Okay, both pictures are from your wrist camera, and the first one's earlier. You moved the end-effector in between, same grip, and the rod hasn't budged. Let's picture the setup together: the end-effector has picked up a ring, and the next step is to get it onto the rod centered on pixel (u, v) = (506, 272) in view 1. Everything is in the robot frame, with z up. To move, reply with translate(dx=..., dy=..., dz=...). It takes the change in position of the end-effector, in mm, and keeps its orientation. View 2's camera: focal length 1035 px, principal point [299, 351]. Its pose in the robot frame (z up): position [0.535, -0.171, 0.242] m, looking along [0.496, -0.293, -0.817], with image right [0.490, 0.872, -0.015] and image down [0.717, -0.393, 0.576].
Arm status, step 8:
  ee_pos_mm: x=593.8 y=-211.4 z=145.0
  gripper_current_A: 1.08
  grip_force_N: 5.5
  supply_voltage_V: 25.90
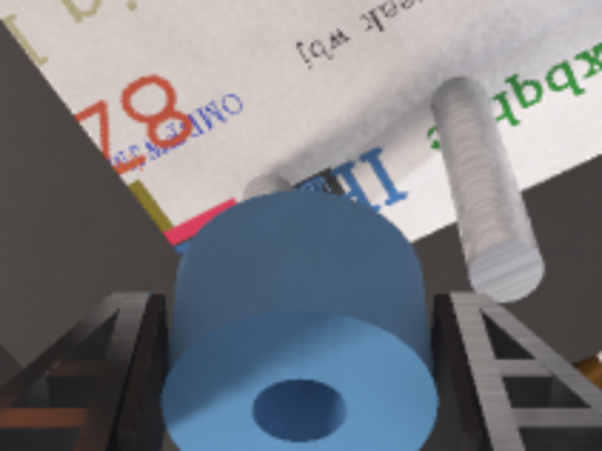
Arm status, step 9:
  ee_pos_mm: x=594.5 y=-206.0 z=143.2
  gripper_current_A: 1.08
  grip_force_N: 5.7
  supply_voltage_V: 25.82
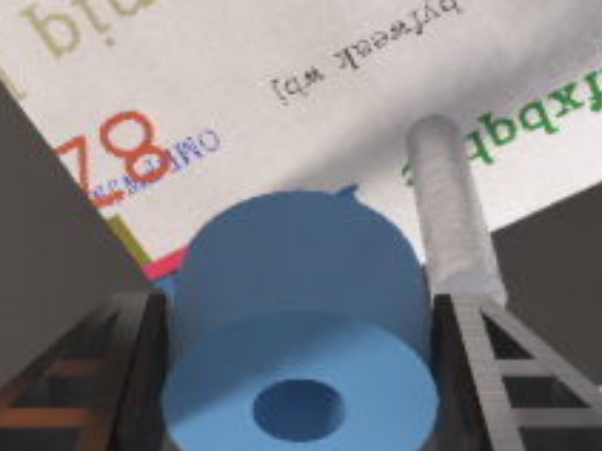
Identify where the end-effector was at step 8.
x=593.8 y=-211.4 z=145.0
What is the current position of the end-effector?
x=594.5 y=-206.0 z=143.2
